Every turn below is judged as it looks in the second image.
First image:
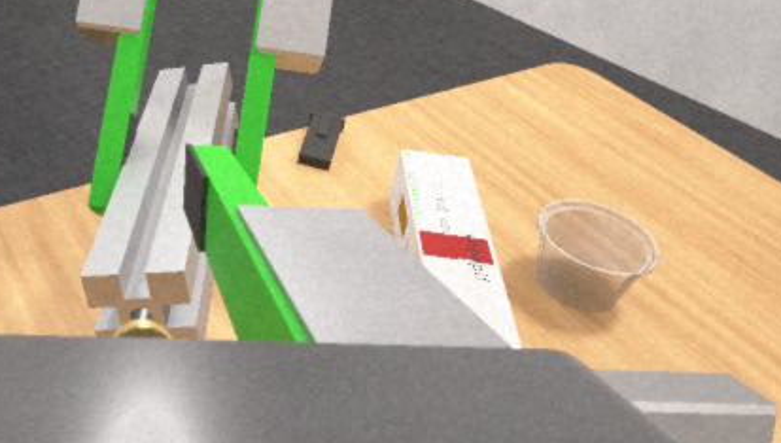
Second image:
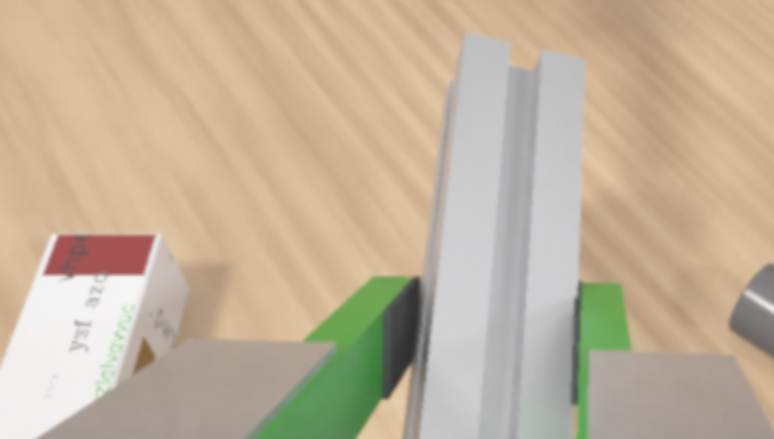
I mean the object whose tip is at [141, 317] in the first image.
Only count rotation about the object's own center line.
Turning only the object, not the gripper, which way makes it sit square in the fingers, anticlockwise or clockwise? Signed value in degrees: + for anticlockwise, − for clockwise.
16

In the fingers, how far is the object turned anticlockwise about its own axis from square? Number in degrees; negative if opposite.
-16
